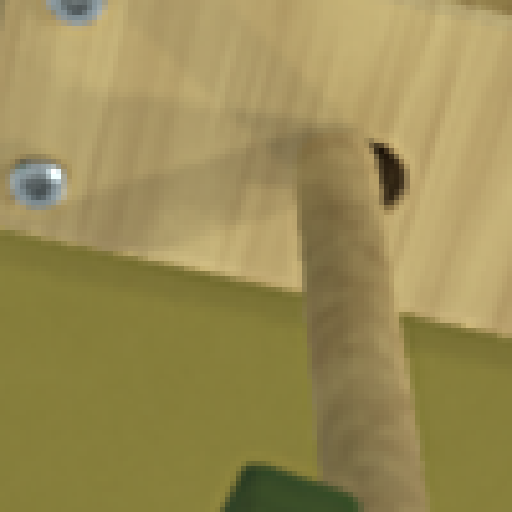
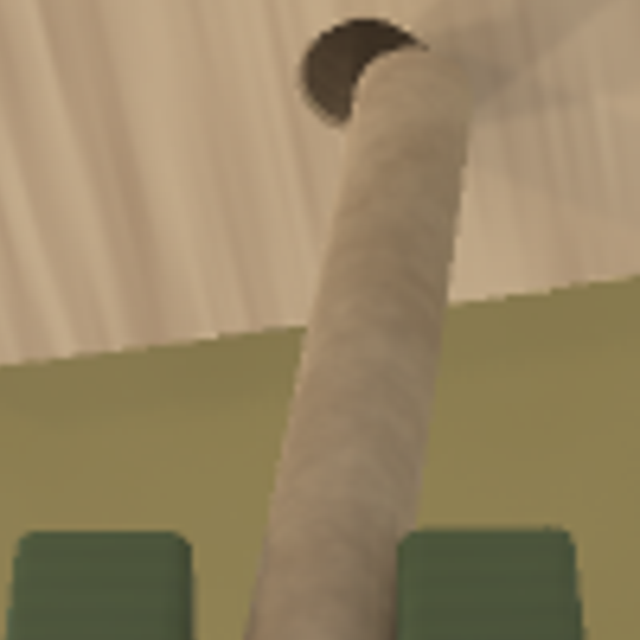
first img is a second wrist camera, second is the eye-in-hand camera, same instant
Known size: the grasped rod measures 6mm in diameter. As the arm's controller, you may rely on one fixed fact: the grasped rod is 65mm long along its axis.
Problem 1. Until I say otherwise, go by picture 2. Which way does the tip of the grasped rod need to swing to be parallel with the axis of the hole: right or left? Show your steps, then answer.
Tip at (415, 94)
30 mm back along its center line: (353, 456)
If it were straight, that would be at (437, 458)
The difference has a component of 84.0 px left
At about 23.62 px/mm, that's 84.0 / 23.62 = 3.6 mm
Its tail end leans asin(3.6 / 30) = 7° that way, so its tip points right
So: left
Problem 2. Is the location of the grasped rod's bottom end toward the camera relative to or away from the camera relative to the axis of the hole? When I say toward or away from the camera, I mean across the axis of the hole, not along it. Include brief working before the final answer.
Picture 2: tip at (415, 94), hole at (366, 76)
Picture 1: tip at (334, 162), hole at (362, 180)
Let g be the gap along the axis, d the offset away from picture 2's camera, and s the offset to the right in picture 2
s ≈ 2.5 mm
In picture 2 it looks 1.0 mm out along the axis: 0.51 g + 0.86 d - 0.01 s = 1.0
In picture 1 it looks -1.1 mm out along the axis: 0.54 g - 0.8 d - 0.26 s = -1.1
Solving: g = 0.5 mm, d = 0.9 mm
So: away
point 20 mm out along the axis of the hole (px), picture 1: (352, 350)
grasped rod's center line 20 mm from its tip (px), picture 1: (355, 342)
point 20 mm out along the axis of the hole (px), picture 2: (373, 302)
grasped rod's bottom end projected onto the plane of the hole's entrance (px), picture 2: (415, 89)
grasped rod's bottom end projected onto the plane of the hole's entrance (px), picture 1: (334, 159)
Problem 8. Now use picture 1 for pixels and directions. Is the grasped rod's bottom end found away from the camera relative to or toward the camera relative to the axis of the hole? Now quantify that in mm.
toward, 1.6 mm
